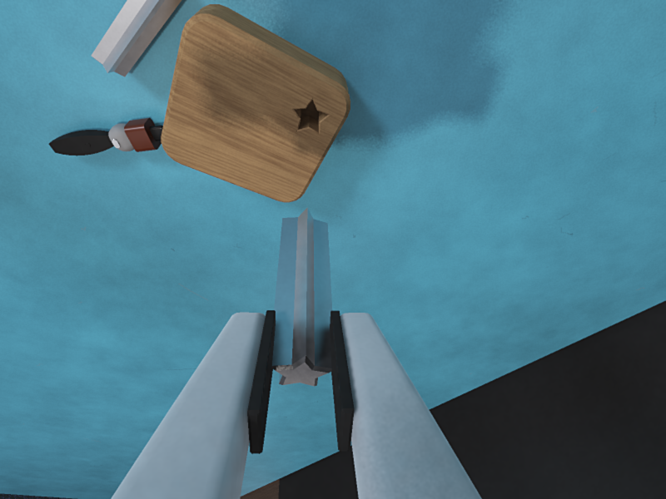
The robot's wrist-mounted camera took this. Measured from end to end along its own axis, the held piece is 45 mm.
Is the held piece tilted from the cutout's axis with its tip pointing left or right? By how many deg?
0 degrees

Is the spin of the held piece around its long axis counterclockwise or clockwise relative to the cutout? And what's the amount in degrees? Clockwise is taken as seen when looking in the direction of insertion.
Clockwise, 1 degree

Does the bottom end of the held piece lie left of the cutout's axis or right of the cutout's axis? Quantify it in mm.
Left, 2 mm

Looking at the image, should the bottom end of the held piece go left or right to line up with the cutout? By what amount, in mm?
Right, 2 mm

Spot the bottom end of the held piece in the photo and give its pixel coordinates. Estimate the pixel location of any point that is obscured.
(304, 224)

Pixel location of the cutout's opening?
(310, 117)

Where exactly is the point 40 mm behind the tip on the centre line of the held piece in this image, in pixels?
(301, 353)

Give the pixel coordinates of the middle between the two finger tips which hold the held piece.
(302, 326)

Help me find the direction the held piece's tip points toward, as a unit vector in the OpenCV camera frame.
[-0.05, -0.70, 0.71]

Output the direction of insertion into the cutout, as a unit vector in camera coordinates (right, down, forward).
[-0.05, -0.70, 0.71]

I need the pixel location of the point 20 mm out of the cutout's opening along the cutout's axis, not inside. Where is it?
(310, 140)

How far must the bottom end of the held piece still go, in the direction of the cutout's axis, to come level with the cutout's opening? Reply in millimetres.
69 mm

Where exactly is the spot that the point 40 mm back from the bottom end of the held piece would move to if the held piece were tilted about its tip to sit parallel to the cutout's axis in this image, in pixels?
(301, 353)

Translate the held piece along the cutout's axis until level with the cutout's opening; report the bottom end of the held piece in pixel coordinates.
(306, 119)
